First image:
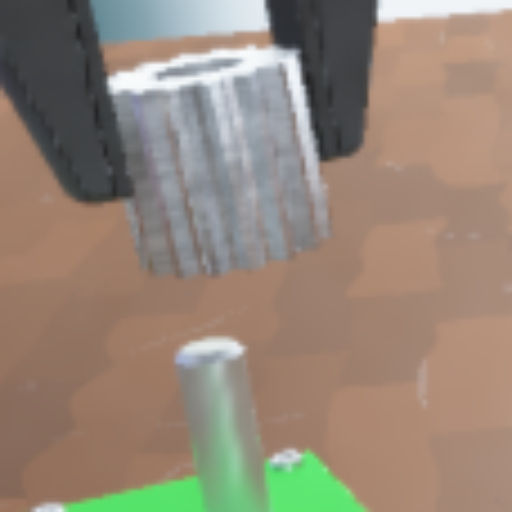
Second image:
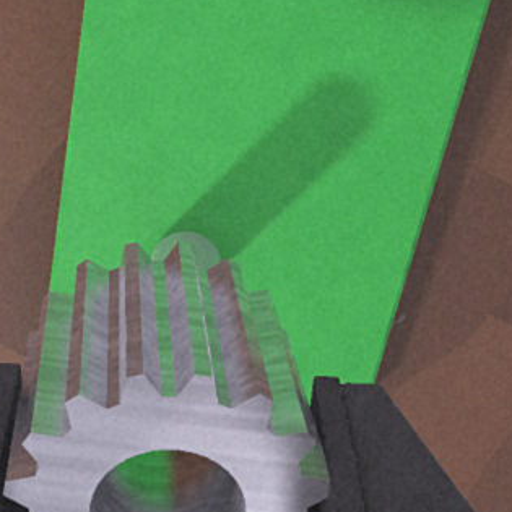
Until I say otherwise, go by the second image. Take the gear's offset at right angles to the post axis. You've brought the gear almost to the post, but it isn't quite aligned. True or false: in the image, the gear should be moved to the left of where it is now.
False
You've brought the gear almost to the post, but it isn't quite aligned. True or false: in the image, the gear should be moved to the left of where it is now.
False
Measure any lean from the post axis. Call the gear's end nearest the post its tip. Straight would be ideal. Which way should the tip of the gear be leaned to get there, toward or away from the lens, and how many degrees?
Toward the lens, 1.8°
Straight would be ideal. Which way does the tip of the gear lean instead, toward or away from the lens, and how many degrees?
Away from the lens, 1.8°
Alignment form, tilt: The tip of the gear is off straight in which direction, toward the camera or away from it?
The tip is off straight by 1.8° away from the camera.
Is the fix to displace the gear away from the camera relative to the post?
Yes
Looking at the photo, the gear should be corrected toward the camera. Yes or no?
No
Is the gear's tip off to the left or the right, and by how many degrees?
The left, 3.4°
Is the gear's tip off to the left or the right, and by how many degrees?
The left, 3.4°
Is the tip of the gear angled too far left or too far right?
Too far left
